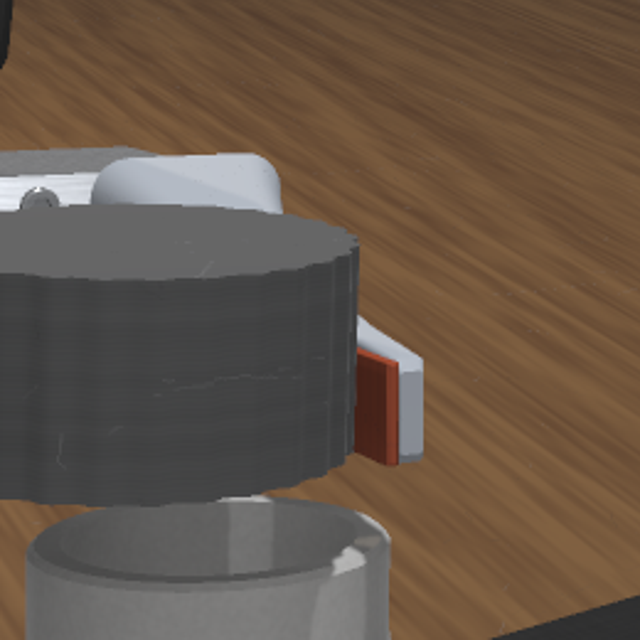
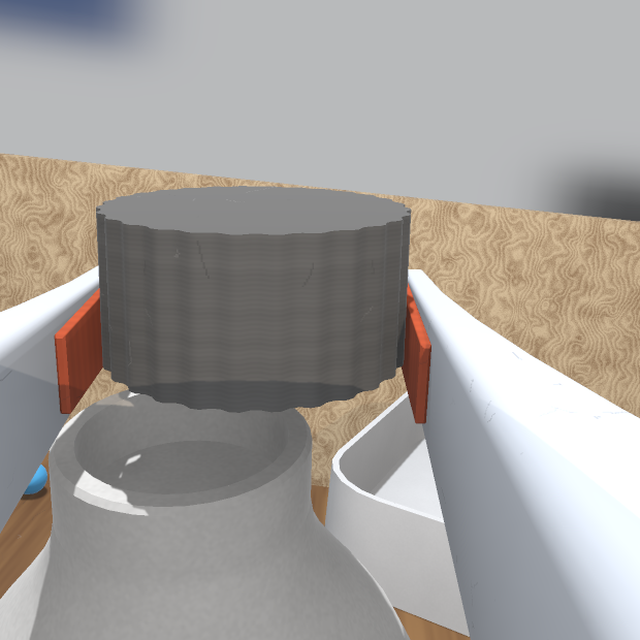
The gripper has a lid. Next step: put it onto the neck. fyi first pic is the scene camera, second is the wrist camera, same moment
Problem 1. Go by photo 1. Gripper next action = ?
Shift the lid 7.4 mm right and 7.6 mm away from the camera. Then push it straight on.
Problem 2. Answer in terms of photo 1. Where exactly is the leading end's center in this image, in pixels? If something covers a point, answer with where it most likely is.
(134, 447)
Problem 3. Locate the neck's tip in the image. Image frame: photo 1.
(210, 536)
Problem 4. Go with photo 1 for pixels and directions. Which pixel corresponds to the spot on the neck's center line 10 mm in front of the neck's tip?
(211, 438)
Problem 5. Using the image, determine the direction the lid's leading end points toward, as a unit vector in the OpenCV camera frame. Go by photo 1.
[-0.05, 0.99, 0.10]
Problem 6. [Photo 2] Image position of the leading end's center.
(255, 347)
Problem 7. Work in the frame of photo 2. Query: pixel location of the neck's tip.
(184, 432)
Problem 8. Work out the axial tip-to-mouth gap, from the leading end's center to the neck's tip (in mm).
11.0 mm
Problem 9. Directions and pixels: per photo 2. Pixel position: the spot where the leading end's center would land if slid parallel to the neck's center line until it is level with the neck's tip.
(255, 418)
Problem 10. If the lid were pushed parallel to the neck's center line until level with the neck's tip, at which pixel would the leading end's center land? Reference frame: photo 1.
(133, 559)
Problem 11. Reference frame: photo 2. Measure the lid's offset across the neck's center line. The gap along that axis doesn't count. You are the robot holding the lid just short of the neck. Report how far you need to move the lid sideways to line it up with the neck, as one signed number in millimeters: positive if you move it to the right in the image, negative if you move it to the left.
-10.1 mm
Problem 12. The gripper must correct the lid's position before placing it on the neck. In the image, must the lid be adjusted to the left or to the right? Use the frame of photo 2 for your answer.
To the left
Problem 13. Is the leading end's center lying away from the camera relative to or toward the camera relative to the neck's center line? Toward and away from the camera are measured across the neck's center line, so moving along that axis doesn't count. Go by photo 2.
away
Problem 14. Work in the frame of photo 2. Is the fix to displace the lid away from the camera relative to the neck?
No
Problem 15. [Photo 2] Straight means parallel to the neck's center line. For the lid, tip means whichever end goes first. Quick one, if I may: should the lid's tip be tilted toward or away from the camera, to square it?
Away
